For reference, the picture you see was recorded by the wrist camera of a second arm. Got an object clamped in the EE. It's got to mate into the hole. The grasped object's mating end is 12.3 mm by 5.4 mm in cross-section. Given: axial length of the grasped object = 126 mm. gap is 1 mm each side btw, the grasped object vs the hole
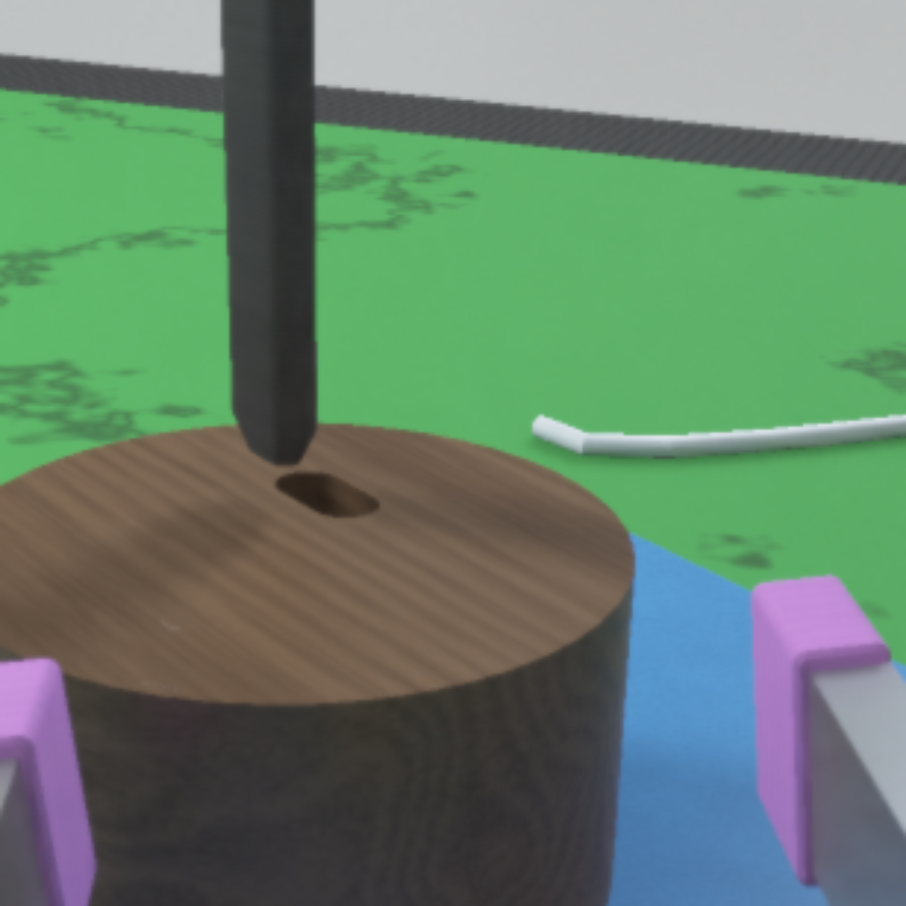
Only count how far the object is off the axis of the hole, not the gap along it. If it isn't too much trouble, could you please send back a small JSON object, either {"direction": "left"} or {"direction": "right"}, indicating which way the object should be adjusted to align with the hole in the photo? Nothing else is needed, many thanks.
{"direction": "right"}
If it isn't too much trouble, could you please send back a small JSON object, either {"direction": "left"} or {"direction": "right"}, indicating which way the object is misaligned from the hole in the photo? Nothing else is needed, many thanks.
{"direction": "left"}
